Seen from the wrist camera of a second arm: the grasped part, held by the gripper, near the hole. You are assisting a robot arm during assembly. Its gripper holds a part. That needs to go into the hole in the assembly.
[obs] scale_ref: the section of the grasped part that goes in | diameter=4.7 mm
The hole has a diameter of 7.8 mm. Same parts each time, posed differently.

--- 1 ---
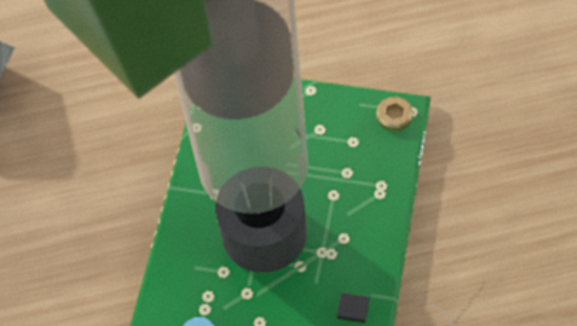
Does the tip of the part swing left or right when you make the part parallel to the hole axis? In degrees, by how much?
0 deg

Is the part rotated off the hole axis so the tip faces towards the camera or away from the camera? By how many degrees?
0 deg
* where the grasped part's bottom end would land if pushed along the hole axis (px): (260, 206)

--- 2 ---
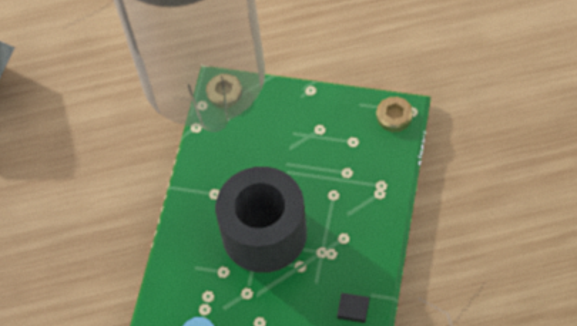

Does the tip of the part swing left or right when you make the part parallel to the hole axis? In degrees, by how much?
left, 1 deg

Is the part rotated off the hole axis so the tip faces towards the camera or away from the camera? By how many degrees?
away, 1 deg
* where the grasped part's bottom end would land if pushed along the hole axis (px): (232, 203)

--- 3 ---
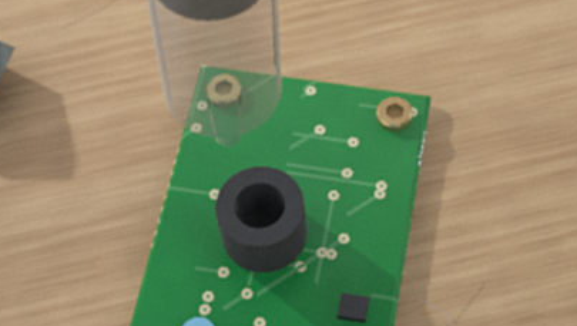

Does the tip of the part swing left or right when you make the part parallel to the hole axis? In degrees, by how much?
right, 3 deg

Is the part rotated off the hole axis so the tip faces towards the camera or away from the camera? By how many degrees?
towards, 1 deg
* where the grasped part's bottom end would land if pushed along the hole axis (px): (238, 186)

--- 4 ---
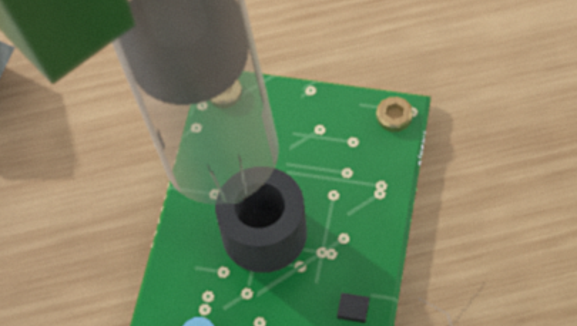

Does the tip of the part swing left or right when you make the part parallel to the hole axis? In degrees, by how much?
left, 3 deg
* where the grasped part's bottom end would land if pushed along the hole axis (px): (240, 224)

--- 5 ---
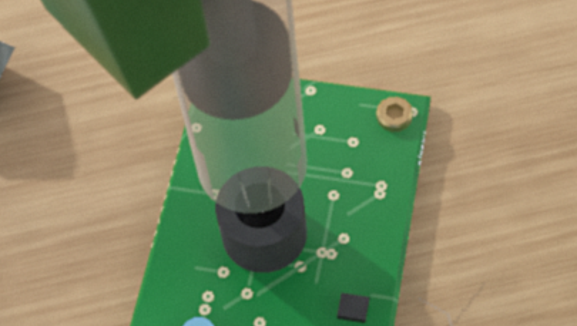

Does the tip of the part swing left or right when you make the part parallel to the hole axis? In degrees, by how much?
0 deg

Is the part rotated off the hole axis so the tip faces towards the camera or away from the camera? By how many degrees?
0 deg
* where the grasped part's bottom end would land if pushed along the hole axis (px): (259, 205)
